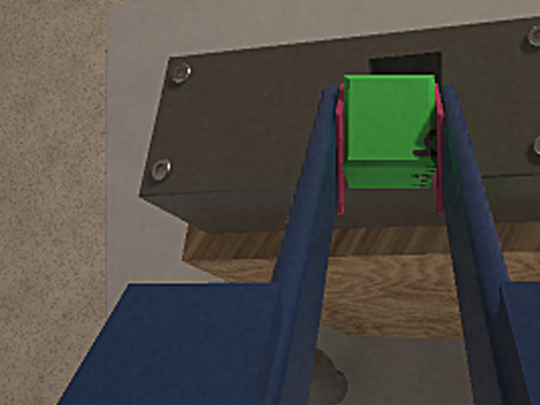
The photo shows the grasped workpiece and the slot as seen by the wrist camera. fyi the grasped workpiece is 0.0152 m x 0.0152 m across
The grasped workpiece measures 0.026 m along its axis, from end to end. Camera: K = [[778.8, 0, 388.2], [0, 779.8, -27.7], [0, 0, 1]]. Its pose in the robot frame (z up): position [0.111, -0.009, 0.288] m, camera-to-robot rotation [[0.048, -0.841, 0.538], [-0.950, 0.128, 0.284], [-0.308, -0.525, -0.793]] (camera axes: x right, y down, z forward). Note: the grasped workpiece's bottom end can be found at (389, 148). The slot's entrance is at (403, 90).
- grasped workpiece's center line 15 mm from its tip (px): (389, 132)
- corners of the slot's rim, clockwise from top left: (368, 58), (441, 51), (441, 124), (363, 130)
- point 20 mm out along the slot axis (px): (373, 48)
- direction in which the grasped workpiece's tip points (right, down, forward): [0.00, 0.39, 0.92]
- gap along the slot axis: 7.8 mm
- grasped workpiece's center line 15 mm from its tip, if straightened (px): (363, 119)
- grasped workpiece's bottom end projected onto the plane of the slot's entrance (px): (401, 161)
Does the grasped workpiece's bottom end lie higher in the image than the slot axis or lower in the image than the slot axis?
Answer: lower
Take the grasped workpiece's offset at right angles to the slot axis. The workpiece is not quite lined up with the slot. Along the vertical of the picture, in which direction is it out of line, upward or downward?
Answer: Downward
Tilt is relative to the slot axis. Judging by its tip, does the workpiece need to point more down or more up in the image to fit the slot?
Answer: down
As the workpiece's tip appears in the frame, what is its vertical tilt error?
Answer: Tip tilted up
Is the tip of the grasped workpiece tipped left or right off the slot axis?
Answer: left
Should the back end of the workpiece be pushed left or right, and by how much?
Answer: Left, 18°
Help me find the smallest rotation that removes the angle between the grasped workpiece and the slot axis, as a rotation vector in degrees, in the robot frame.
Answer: [-18, 10, 0]
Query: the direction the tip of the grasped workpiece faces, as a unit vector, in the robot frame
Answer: [0.16, 0.31, -0.94]
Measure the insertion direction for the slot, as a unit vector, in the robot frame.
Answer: [0.00, 0.00, -1.00]
